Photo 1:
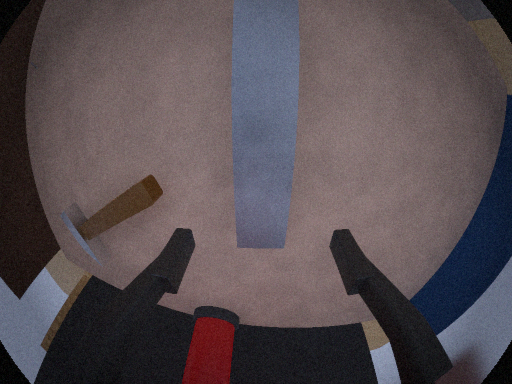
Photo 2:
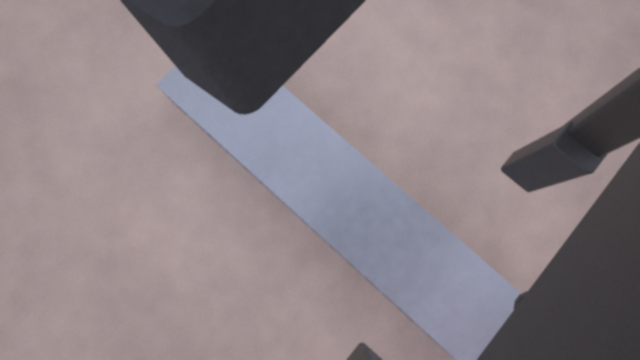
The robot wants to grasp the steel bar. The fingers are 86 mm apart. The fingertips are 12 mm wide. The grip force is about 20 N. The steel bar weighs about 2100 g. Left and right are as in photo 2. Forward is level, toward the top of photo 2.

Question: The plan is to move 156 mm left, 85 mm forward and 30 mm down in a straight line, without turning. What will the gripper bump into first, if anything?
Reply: Nothing
